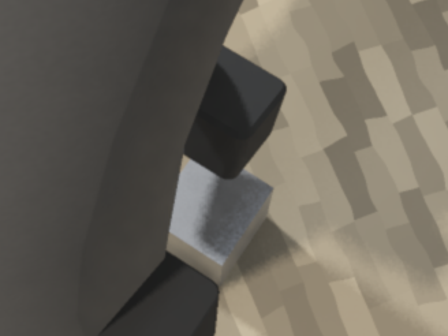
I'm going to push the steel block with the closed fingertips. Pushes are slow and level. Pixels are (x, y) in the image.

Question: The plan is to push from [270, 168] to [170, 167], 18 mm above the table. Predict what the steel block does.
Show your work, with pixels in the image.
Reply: In the image, it goes mostly left.
The center of mass is at [211, 217].
The push's line passes above the center of mass.
Pushing left, above the center of mass, turns it counterclockwise.
Answer: It slides, and turns counterclockwise by about 30° (seen from above).
